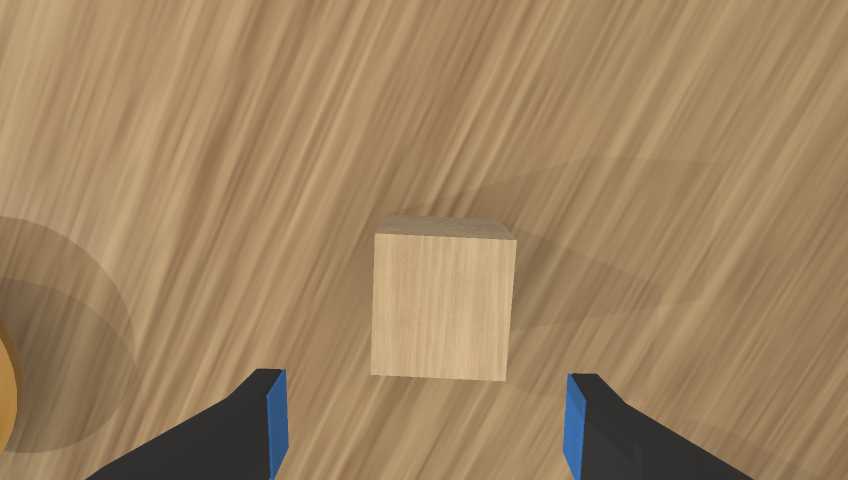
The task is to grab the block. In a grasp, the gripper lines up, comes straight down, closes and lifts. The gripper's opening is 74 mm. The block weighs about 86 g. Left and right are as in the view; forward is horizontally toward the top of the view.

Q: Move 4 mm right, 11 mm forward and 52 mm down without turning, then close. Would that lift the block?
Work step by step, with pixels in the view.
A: Open fingertips: [333, 308] and [542, 311]
Their height above the table: 60 mm
Way in: clear.
Between the pads: nothing. They close 9 mm short of it.
Answer: No.

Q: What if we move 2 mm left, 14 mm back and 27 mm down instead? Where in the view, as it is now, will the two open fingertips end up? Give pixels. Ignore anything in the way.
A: [304, 409] and [536, 413]

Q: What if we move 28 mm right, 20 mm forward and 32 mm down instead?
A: [397, 301] and [631, 305]

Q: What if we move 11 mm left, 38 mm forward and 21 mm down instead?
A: [262, 253] and [515, 256]
